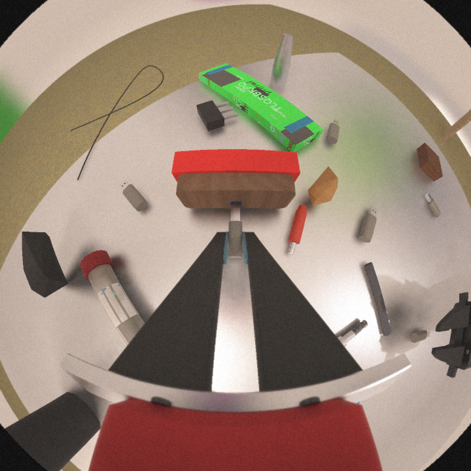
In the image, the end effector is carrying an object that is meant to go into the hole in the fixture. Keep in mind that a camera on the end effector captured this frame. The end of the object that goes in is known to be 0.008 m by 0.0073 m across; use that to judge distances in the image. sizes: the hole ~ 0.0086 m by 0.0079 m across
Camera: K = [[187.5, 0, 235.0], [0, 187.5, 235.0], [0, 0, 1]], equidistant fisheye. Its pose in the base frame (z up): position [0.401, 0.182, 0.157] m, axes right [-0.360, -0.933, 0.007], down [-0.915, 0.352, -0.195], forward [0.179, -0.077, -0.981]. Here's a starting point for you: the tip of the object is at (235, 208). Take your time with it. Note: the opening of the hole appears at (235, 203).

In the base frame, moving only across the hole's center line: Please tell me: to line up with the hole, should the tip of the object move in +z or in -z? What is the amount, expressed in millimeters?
Hard to tell from this view: probably between 2 mm +z and 12 mm +z. I'd look again from closer, or from another side.

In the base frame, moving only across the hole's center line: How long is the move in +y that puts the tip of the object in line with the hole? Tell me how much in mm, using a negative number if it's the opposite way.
0

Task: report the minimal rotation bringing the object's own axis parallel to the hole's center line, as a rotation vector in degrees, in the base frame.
[0, 0, 0]

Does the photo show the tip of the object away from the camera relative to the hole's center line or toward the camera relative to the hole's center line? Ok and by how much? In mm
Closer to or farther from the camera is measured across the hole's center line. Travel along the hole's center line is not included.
Can't tell exactly from this view: somewhere between 2 mm away and 12 mm away. I'd look again from closer, or from another side.

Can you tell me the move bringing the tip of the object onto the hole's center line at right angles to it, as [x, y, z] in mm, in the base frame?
[-0.1, -0.2, 3.9]

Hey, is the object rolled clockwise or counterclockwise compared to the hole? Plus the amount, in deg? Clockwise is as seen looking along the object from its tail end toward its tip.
Hard to tell from this view: probably between 7° clockwise and 41° counterclockwise. A closer look or another angle would help.

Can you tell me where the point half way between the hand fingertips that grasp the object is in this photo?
(235, 233)

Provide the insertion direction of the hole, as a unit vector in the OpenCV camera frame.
[0.00, -0.98, 0.20]

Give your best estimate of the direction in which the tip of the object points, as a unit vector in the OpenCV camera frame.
[0.00, -0.98, 0.20]

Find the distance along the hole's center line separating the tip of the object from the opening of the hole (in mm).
3 mm

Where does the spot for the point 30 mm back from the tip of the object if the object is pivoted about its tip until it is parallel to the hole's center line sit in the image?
(235, 245)

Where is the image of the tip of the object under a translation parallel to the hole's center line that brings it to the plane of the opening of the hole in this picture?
(235, 205)
